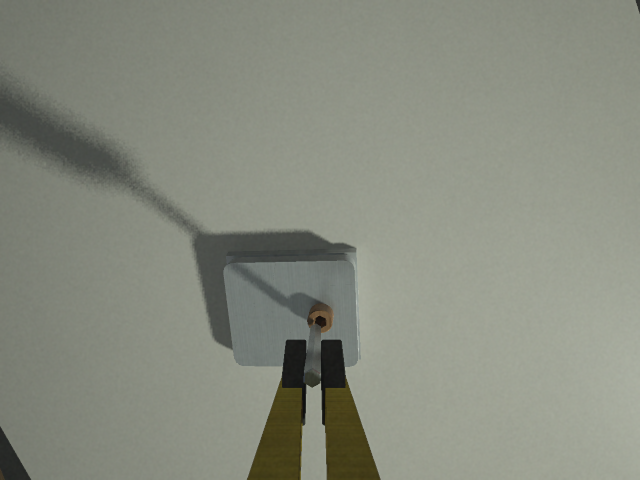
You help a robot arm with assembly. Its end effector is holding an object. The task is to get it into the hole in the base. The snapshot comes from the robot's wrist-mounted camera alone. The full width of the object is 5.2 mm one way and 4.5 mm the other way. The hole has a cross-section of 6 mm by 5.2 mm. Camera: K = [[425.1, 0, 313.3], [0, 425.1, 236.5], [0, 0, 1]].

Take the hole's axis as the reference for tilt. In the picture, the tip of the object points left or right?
left

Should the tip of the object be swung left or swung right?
It should be swung right.

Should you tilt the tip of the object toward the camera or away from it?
toward

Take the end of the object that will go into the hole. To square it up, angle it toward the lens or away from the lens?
Toward the lens

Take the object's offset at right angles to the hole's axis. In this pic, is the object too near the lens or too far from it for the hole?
Too far

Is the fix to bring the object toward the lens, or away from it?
Toward the lens, 2.6 mm.

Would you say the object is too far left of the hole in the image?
Yes

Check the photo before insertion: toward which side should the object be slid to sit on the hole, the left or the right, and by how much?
The right, 1.0 mm
